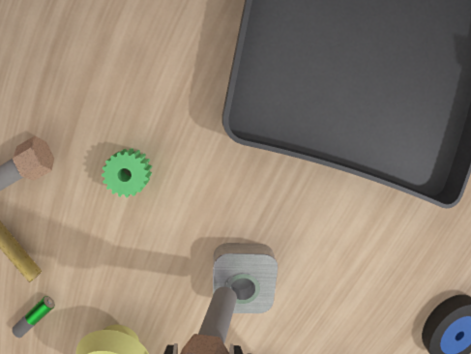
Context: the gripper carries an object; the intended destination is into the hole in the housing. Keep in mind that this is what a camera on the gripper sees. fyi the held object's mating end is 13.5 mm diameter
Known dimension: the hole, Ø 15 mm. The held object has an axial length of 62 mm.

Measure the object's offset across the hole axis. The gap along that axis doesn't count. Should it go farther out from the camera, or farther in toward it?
Farther out from the camera, 1.8 mm.

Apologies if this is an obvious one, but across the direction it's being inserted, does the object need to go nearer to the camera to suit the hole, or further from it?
further

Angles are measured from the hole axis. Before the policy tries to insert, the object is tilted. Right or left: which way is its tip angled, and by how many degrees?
Right, 12 degrees

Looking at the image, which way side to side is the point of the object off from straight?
Right

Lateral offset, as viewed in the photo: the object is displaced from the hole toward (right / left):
Left

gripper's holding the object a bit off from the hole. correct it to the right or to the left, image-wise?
to the right

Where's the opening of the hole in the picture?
(242, 289)

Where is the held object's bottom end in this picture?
(225, 297)

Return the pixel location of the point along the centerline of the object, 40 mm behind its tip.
(210, 340)

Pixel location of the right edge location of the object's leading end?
(236, 297)

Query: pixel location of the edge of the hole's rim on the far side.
(243, 299)

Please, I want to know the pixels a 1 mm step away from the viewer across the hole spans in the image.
1.5

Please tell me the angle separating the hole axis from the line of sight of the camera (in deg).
31°

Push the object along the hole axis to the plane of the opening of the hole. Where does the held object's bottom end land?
(224, 288)
